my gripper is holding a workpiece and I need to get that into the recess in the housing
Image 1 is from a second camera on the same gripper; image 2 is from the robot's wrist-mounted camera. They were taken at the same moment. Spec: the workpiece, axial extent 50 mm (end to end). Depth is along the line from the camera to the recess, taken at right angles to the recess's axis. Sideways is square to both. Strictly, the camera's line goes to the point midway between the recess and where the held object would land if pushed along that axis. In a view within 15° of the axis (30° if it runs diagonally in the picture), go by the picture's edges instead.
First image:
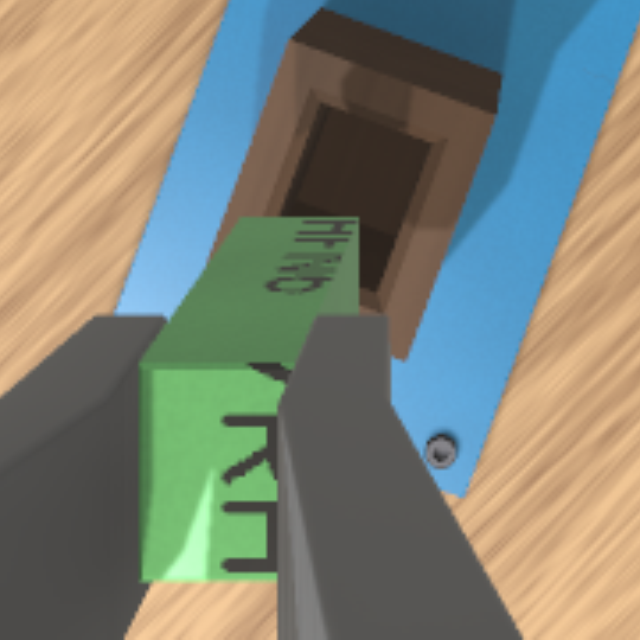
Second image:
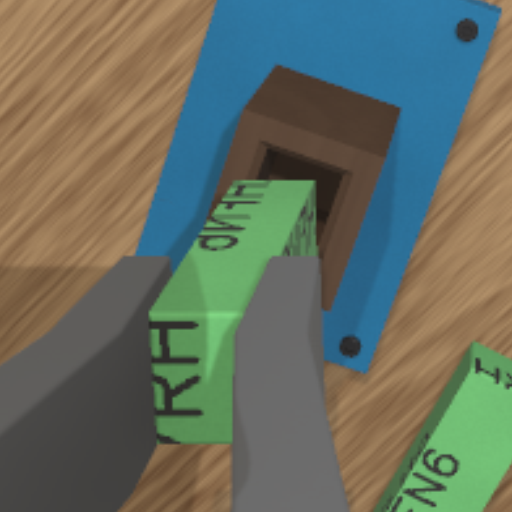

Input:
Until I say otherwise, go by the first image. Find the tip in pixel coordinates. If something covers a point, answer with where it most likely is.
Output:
(301, 297)
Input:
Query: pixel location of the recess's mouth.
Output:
(347, 200)
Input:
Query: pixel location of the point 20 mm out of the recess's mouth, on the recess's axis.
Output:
(327, 241)
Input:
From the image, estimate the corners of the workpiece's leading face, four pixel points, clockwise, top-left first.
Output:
(245, 219), (356, 219), (356, 375), (245, 375)
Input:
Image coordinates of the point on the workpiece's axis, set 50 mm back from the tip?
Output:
(217, 472)
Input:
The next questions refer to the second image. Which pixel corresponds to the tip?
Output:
(277, 231)
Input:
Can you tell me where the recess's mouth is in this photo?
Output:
(287, 212)
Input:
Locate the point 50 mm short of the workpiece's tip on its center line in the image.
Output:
(204, 379)
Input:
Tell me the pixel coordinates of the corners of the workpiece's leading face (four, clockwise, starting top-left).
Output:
(237, 181), (312, 181), (315, 280), (242, 280)
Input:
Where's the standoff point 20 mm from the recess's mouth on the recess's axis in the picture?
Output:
(266, 255)
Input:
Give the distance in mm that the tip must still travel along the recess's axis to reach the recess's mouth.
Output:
22.7 mm
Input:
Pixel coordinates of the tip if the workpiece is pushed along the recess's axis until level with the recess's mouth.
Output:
(300, 184)
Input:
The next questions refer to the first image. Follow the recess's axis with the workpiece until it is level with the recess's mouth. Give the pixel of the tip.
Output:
(326, 245)
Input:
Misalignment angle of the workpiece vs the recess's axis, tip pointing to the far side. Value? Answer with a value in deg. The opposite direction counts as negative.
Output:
0
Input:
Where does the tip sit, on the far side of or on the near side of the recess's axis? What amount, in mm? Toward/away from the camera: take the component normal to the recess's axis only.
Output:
Far side, 6.2 mm
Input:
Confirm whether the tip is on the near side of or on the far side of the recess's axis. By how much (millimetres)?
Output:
Far side, 6.2 mm
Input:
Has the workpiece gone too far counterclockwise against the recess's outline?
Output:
Yes
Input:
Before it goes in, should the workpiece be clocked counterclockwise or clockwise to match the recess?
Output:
clockwise
